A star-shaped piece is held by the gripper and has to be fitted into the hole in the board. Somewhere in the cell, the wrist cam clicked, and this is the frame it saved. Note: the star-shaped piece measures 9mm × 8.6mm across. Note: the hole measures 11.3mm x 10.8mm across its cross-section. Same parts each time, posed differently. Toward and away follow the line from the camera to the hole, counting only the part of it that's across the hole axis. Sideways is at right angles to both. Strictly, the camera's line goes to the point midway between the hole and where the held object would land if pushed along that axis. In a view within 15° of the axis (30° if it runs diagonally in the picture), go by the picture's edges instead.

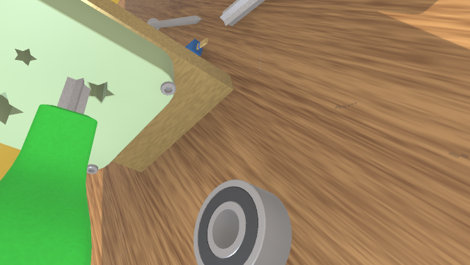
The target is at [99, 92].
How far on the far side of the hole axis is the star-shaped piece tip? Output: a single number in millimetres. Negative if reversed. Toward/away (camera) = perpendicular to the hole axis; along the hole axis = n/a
-8.6
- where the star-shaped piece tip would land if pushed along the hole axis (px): [80, 70]
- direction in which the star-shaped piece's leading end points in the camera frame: [0.00, -0.73, 0.68]

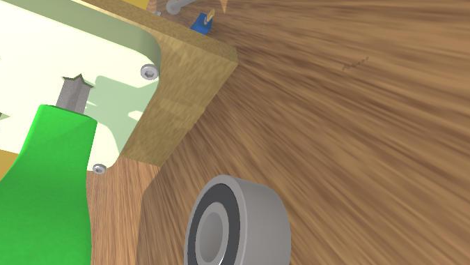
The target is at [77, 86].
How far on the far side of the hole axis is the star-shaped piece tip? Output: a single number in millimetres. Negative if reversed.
0.0
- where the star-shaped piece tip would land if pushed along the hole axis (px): [77, 86]
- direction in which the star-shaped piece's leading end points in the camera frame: [0.00, -0.73, 0.68]

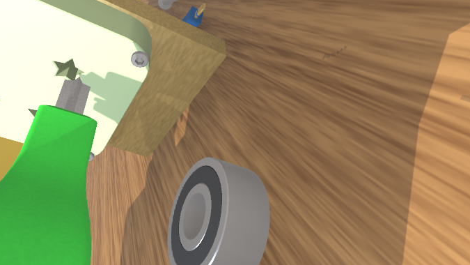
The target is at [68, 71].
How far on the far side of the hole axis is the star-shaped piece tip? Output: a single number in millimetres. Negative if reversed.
0.1
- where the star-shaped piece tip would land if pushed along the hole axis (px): [80, 75]
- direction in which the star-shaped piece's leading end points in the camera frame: [0.00, -0.73, 0.68]

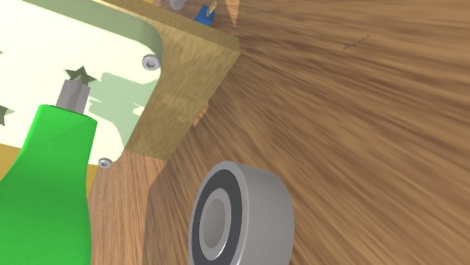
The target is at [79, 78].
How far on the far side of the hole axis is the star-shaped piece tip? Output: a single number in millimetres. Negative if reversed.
1.5
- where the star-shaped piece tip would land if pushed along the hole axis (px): [78, 81]
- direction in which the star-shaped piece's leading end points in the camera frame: [0.00, -0.73, 0.68]
